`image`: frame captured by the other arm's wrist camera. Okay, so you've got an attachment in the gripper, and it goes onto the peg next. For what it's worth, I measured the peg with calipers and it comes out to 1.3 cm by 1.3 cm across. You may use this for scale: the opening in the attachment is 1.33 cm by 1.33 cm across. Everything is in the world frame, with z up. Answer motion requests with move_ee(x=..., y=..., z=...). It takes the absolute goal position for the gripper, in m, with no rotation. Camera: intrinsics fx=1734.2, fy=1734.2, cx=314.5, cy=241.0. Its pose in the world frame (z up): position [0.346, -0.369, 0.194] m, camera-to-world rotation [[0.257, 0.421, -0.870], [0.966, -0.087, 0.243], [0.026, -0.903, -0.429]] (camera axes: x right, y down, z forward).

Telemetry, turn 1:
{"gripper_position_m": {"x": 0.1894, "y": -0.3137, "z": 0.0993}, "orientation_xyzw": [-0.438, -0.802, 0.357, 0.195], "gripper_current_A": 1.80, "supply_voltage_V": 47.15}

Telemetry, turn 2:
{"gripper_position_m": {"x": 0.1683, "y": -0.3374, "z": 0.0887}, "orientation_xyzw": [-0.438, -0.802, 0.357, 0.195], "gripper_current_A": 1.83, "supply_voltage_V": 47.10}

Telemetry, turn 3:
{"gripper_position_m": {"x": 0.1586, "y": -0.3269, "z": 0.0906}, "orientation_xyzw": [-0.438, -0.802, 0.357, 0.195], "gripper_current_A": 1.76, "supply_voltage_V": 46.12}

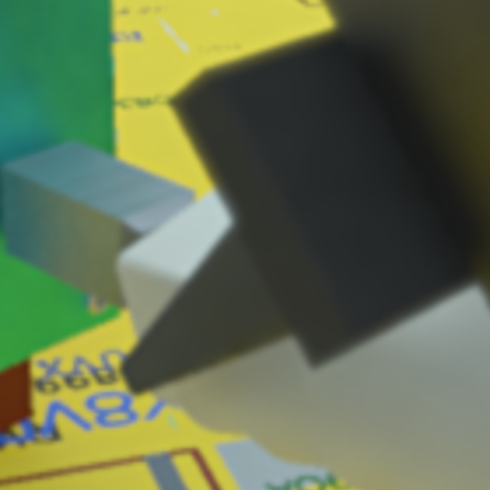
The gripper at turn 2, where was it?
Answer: {"x": 0.1683, "y": -0.3374, "z": 0.0887}
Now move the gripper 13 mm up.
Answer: move_ee(x=0.1586, y=-0.3269, z=0.1036)
